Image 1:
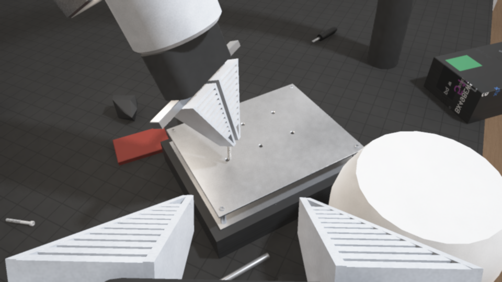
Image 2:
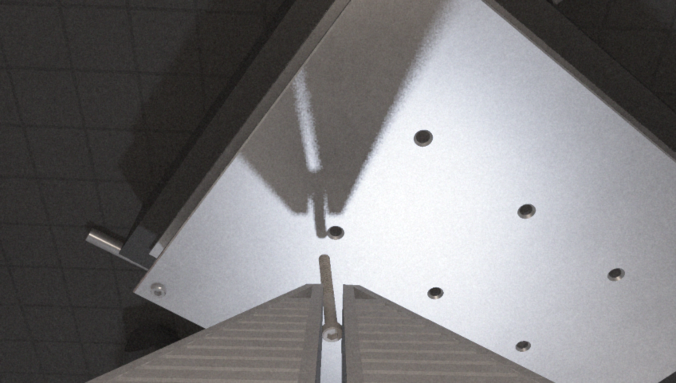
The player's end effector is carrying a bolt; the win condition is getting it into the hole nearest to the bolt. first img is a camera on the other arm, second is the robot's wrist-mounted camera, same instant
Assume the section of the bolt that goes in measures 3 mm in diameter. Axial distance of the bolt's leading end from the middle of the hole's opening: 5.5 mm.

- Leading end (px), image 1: (229,158)
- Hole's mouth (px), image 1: (227,159)
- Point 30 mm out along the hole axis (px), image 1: (224,134)
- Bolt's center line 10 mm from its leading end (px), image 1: (229,150)
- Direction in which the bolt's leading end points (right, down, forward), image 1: [-0.01, 0.78, 0.62]
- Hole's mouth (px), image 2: (335,232)
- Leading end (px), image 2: (324,258)
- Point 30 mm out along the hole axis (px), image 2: (334,314)
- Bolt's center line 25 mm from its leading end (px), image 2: (331,329)
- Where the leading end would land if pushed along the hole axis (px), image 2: (324,245)
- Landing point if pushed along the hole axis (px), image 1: (229,163)
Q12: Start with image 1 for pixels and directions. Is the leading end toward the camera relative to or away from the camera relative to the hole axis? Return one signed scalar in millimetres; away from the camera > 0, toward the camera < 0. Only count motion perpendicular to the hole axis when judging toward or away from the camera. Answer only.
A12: -4.5
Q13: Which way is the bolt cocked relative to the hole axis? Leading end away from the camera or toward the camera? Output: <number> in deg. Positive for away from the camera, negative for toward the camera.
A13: -5
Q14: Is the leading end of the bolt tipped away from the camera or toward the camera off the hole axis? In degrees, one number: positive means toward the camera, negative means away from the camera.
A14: +5
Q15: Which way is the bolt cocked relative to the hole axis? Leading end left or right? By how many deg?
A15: Left, 3°
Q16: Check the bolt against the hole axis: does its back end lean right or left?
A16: Right
